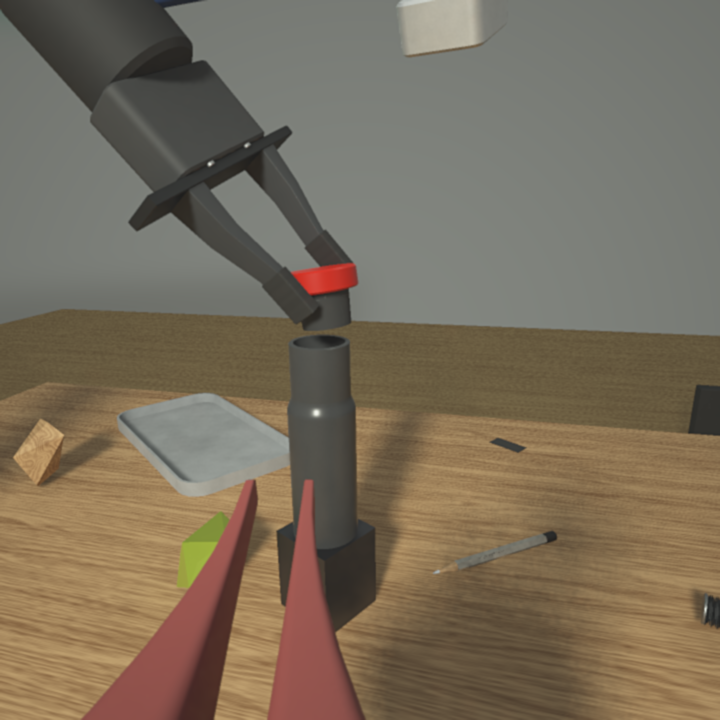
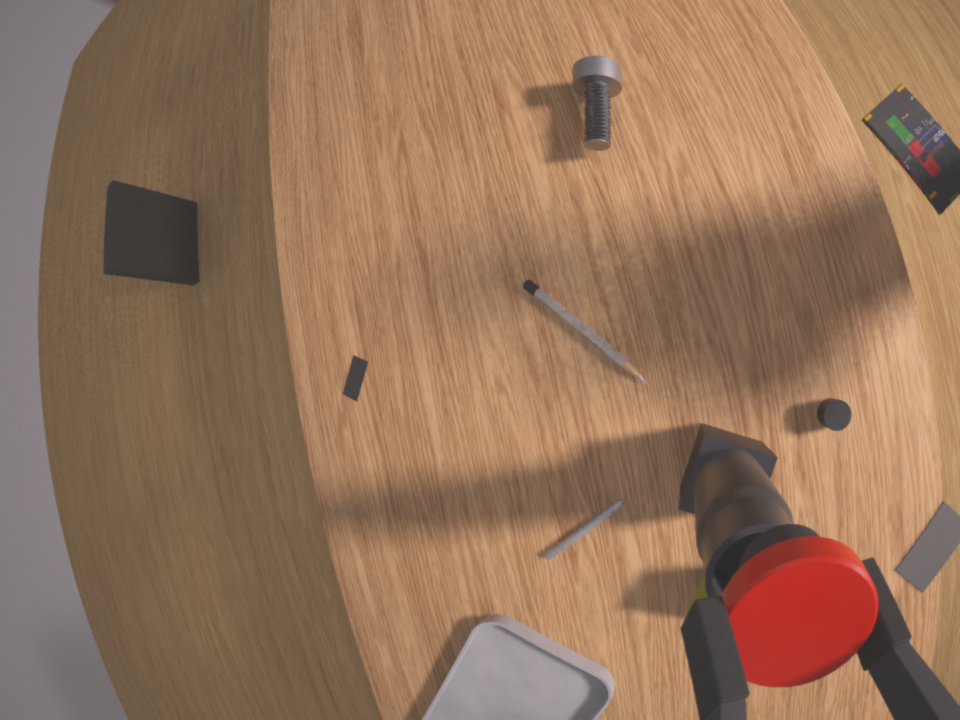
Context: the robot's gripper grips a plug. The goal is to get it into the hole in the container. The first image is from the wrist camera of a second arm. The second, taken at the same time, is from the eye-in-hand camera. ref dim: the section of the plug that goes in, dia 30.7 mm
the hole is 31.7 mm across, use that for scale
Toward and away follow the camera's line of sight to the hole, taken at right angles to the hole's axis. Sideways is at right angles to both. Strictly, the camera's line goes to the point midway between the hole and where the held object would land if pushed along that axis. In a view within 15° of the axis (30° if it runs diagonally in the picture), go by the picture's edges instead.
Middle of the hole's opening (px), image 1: [319, 341]
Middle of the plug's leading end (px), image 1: [327, 325]
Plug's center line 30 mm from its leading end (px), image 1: [319, 274]
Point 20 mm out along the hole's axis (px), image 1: [318, 308]
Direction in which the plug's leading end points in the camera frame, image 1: [0.14, 0.97, 0.21]
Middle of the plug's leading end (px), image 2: [783, 565]
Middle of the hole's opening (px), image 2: [758, 576]
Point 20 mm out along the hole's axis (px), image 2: [765, 603]
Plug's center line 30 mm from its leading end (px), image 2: [799, 623]
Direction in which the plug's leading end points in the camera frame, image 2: [0.39, -0.13, 0.91]
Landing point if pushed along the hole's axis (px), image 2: [777, 551]
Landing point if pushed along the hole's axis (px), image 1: [327, 345]
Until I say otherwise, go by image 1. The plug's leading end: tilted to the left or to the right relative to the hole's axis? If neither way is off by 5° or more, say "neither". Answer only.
Right
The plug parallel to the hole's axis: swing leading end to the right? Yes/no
No
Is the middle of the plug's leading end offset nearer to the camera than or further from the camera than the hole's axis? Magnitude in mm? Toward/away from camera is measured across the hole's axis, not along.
Nearer, 9 mm
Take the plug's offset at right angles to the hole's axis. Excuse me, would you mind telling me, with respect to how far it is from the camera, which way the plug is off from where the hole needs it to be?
Too near the camera
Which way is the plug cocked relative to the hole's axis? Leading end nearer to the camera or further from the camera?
Nearer
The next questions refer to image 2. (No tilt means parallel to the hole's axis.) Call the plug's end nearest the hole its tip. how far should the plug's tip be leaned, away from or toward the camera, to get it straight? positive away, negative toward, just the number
+7°
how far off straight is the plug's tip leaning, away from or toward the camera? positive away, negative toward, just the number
-7°
